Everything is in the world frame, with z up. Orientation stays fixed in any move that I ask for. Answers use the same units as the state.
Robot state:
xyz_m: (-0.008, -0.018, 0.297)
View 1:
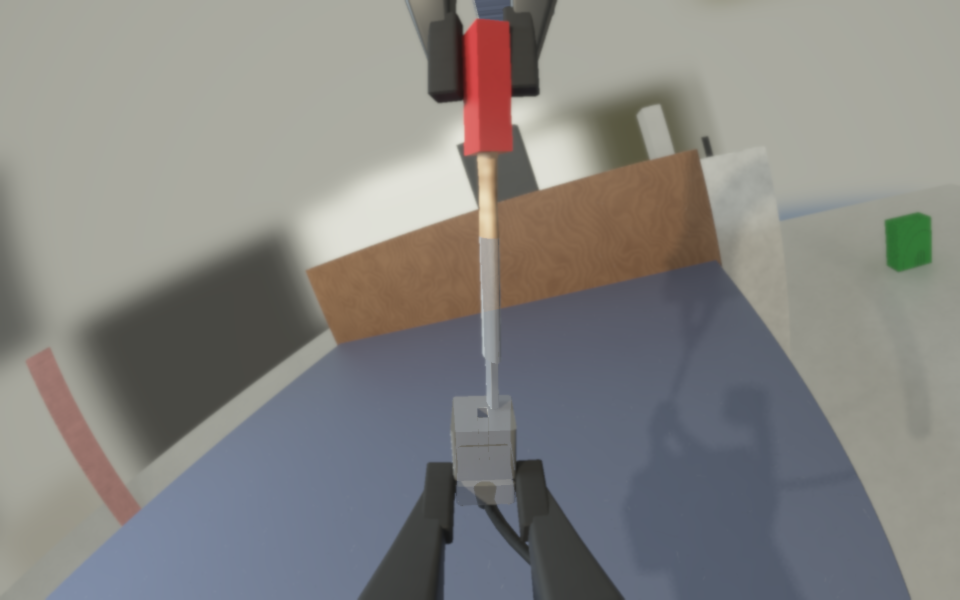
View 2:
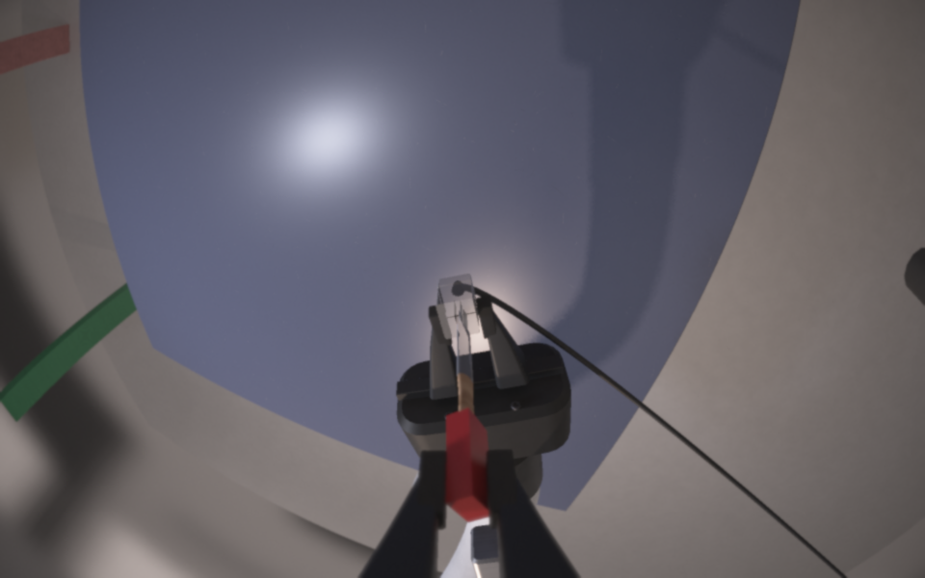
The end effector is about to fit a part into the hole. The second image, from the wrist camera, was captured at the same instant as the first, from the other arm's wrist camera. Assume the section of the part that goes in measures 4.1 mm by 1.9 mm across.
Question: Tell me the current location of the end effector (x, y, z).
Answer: (-0.008, -0.018, 0.297)
